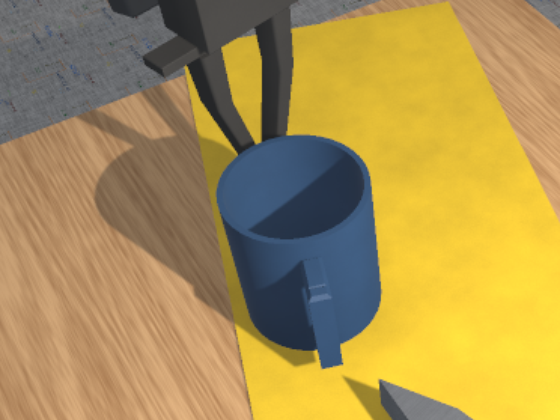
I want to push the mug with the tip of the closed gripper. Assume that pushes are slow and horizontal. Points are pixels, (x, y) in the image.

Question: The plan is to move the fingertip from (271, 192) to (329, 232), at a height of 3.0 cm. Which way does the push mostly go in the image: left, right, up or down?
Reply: right

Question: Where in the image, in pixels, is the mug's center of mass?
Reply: (308, 260)

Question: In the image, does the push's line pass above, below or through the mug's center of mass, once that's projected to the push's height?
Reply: Above it

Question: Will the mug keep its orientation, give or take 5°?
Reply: No
